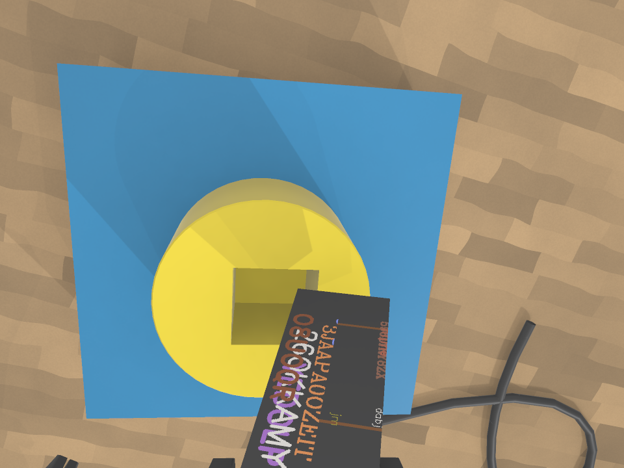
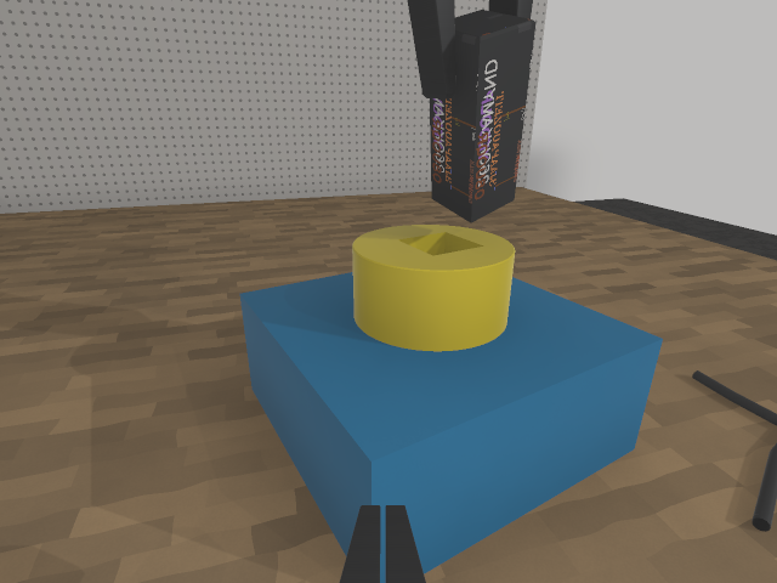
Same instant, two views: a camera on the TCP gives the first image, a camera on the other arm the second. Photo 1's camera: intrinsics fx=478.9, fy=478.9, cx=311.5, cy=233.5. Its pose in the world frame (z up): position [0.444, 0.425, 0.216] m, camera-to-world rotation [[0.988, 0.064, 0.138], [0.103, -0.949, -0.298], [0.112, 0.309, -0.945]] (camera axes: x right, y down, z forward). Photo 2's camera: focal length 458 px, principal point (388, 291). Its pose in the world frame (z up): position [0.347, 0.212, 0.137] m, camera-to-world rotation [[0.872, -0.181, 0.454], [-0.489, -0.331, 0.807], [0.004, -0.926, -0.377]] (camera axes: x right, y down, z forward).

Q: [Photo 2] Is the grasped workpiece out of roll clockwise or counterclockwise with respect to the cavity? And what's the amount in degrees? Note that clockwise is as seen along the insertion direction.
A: counterclockwise, 3.9 degrees

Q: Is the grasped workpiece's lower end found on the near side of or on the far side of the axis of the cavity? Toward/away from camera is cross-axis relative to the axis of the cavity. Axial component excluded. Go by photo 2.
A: far side

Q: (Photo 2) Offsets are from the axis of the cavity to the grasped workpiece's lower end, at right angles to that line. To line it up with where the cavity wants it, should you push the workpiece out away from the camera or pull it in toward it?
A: Pull in

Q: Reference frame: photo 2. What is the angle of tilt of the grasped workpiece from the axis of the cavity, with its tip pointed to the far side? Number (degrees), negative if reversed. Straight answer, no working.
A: 21.8

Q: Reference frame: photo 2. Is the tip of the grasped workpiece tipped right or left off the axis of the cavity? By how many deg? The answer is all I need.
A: right, 1.8 degrees

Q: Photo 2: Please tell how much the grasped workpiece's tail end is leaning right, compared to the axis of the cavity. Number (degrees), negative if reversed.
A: -1.8

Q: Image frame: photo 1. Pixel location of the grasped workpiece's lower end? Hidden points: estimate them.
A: (342, 325)

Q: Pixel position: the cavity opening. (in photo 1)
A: (274, 307)

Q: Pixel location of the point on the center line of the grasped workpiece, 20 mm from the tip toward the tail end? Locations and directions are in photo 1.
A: (332, 382)

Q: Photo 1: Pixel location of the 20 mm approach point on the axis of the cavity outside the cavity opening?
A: (277, 342)

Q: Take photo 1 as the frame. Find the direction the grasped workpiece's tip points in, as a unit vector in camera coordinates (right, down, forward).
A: [0.17, -0.53, 0.83]

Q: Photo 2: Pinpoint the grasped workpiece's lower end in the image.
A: (472, 201)

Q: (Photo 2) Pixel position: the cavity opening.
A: (439, 242)

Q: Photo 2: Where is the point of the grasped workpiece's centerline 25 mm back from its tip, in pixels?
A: (475, 145)

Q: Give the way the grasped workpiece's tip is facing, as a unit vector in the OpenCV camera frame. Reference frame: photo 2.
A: [0.08, 0.72, 0.69]

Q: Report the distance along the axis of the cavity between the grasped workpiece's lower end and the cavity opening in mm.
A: 14.8 mm

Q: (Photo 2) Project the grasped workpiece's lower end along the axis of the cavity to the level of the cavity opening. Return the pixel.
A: (469, 235)

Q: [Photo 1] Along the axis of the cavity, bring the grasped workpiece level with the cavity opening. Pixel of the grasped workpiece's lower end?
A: (333, 301)

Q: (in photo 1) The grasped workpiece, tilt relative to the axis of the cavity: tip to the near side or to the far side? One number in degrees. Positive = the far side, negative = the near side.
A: -11.6

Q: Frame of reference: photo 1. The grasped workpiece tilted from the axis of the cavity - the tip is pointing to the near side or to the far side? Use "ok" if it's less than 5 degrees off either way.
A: near side
